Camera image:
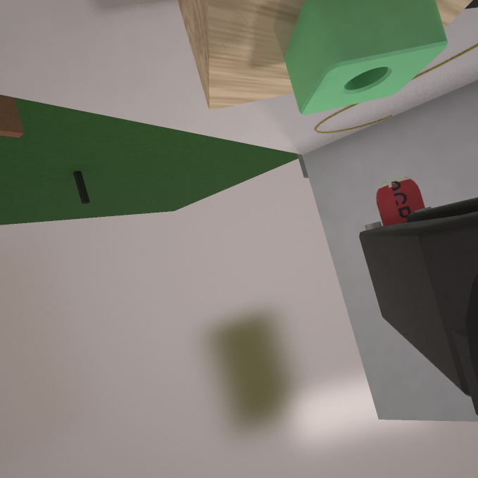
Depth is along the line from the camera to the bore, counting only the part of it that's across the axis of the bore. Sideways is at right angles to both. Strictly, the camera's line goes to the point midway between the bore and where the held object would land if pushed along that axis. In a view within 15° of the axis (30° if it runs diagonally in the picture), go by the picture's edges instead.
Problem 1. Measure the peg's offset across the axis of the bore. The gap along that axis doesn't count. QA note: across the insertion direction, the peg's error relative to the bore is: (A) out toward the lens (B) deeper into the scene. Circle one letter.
A

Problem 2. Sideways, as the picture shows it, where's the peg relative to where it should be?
Too far left

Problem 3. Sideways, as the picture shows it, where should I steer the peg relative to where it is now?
Further right
